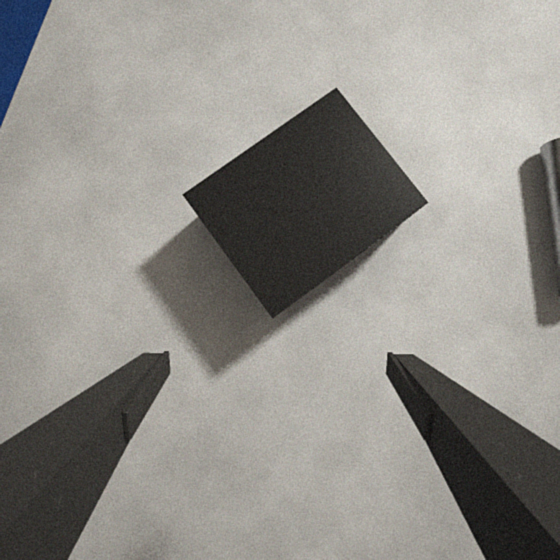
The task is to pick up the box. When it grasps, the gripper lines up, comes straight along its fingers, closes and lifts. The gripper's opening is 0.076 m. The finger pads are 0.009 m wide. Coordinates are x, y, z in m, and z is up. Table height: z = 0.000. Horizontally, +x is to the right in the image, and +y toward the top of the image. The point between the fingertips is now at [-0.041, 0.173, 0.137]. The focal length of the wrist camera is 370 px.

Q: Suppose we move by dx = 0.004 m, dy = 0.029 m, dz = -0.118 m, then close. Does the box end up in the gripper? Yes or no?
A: No

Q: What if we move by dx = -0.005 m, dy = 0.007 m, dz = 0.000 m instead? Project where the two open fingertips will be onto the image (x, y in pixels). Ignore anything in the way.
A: [157, 341] and [372, 342]

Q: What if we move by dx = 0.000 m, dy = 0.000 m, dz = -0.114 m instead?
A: [220, 342] and [336, 342]
